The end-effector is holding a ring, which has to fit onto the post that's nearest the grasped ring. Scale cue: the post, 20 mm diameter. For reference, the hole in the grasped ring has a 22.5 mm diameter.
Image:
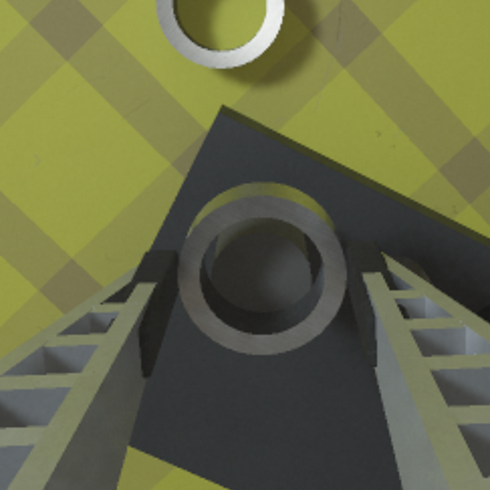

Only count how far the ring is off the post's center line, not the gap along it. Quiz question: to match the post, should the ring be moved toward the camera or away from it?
Away from it

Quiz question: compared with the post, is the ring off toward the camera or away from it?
Toward it

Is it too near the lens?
Yes
